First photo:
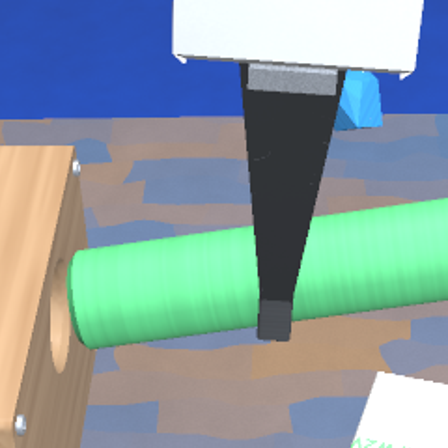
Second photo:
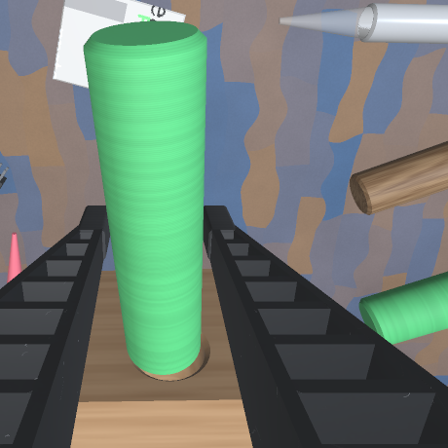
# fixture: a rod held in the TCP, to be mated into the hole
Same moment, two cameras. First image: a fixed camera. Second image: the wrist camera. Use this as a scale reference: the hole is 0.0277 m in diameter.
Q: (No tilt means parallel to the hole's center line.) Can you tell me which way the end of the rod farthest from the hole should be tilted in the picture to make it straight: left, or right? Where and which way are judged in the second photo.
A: Right
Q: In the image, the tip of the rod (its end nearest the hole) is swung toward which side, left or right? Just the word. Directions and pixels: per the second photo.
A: right
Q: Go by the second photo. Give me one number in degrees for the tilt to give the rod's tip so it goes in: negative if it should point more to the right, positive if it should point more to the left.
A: +1.9°
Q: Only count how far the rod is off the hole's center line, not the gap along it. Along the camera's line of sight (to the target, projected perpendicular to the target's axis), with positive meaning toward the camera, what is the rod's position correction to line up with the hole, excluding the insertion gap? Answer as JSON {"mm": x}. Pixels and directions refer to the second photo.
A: {"mm": -3.5}
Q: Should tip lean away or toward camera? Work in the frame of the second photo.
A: toward
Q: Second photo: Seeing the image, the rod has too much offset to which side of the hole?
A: The left
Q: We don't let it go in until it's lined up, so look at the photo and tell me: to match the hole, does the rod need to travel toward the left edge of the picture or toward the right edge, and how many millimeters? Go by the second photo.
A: Toward the right edge, 2.1 mm
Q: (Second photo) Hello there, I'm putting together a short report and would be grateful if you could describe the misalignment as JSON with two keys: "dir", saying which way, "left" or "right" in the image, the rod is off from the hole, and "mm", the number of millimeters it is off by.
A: {"dir": "left", "mm": 2.1}
